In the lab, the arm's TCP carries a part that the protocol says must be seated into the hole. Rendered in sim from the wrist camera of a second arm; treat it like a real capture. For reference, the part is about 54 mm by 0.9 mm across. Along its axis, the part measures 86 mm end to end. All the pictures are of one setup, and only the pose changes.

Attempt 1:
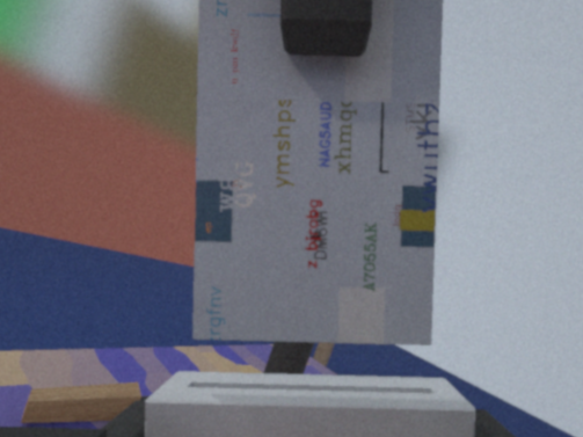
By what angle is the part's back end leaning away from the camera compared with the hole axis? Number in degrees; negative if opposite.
0

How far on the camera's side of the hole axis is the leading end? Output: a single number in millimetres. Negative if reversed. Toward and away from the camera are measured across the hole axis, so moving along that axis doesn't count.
0.0

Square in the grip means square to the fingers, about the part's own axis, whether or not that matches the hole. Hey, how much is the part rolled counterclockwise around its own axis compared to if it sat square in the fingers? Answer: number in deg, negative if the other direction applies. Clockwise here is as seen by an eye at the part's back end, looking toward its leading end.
0
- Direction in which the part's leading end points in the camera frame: [-0.03, 1.00, 0.02]
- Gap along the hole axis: 10.5 mm

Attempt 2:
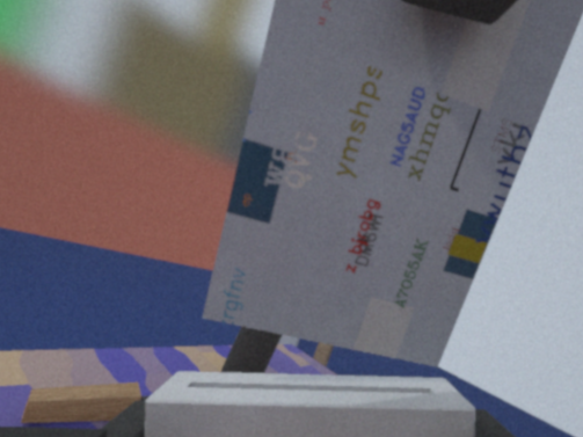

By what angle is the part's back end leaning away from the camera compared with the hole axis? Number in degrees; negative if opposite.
-10

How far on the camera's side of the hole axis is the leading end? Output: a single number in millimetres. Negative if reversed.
2.3
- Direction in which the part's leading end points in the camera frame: [-0.28, 0.94, 0.19]
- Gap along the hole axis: 11.0 mm

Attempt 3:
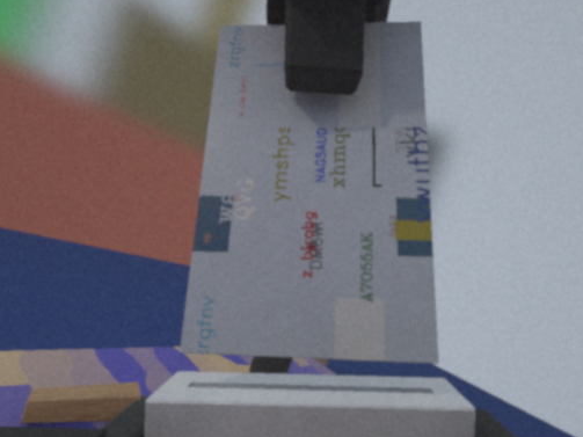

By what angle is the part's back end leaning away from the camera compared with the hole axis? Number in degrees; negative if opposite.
13

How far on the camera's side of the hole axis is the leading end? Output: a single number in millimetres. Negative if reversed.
5.5

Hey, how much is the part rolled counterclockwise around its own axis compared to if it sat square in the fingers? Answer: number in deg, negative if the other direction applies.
-7
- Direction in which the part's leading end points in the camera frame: [-0.03, 0.98, -0.21]
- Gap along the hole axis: 8.8 mm

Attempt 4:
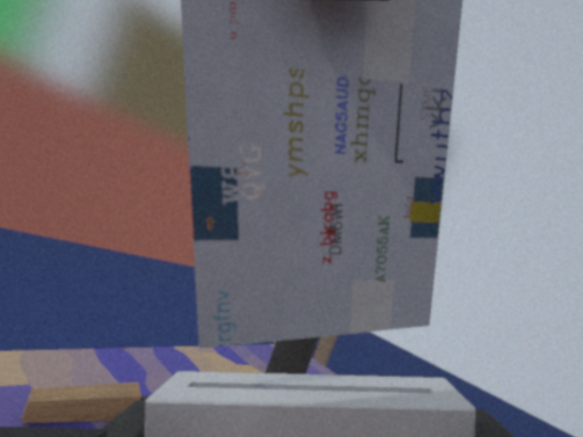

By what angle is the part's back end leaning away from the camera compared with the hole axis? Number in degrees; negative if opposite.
-10

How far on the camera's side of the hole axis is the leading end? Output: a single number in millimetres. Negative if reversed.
-0.2
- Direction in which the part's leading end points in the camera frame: [-0.02, 0.98, 0.19]
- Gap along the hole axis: 12.0 mm

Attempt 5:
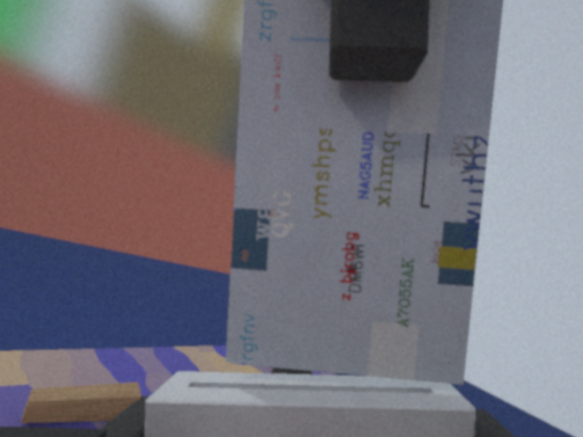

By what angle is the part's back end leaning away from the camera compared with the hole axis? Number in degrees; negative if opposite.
-2

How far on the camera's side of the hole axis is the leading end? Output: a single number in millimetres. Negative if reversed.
-0.6

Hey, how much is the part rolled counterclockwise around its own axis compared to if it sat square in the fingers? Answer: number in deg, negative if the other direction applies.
-3
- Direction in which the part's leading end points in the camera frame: [-0.07, 1.00, 0.06]
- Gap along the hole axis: 3.4 mm

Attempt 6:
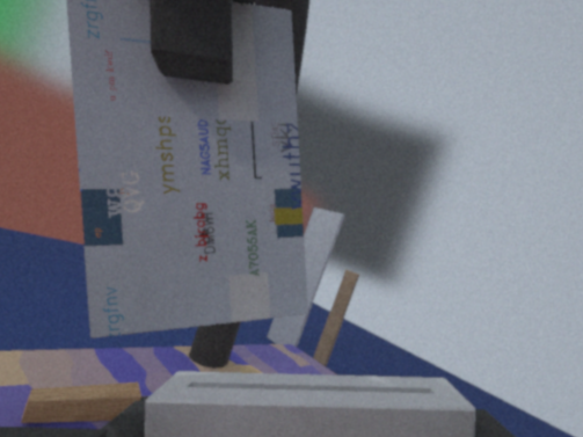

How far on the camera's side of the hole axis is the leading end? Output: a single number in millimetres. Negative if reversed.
-16.2

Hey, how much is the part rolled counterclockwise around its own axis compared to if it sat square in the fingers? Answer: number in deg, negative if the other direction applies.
0
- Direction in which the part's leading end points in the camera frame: [0.06, 1.00, 0.02]
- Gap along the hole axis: 10.9 mm
